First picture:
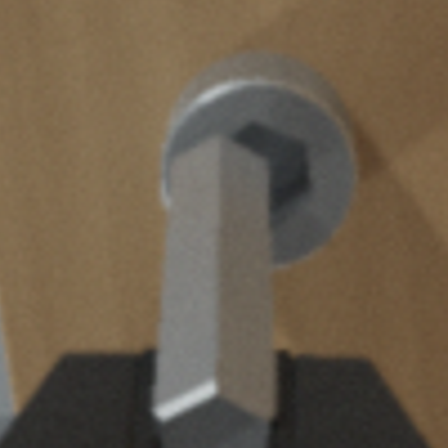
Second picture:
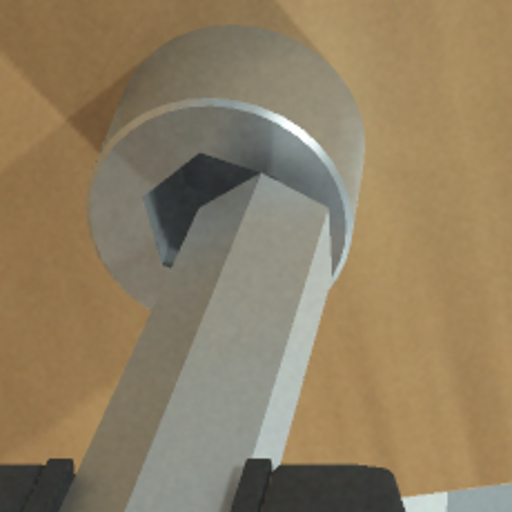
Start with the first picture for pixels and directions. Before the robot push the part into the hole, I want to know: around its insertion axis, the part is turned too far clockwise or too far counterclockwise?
Too far clockwise
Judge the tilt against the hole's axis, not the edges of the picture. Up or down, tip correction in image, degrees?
Down 7°
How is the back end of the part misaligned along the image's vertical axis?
Tilted down
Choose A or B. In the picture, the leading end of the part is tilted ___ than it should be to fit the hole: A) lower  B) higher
B
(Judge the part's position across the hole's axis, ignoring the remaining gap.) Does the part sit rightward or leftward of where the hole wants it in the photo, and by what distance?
Leftward, 3.6 mm
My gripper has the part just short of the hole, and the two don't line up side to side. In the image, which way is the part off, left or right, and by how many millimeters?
Left, 3.6 mm
